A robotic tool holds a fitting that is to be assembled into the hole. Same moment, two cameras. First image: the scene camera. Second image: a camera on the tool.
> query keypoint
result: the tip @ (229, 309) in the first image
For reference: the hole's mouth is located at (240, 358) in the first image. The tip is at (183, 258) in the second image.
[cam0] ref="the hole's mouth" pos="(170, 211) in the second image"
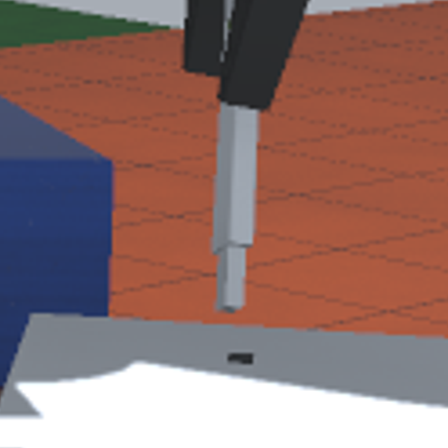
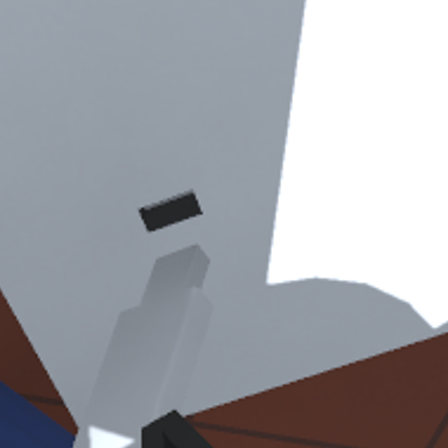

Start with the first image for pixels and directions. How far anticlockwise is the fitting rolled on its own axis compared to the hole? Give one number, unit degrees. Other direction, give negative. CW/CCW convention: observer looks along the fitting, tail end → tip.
+15
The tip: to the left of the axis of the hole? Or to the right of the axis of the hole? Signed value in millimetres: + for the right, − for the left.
-2
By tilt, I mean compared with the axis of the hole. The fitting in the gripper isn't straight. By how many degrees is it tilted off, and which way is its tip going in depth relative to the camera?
21°, tip toward the camera
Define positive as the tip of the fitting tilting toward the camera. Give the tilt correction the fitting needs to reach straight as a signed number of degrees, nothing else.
-21
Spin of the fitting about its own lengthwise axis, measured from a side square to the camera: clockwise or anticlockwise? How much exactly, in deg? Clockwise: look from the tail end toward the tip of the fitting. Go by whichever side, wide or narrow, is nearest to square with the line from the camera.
Can't tell exactly from this view: somewhere between 0° and 42° anticlockwise. A closer look or another angle would help.
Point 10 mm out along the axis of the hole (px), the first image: (244, 276)
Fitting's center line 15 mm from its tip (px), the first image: (235, 185)
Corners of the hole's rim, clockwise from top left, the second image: (138, 209), (192, 190), (201, 213), (148, 232)
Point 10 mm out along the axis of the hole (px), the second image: (181, 270)
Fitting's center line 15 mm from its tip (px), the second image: (144, 372)
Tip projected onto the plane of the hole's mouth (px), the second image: (176, 224)
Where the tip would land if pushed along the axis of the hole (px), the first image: (226, 357)
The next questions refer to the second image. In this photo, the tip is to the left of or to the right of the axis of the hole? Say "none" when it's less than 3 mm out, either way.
none
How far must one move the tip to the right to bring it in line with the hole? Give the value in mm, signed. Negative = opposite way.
0
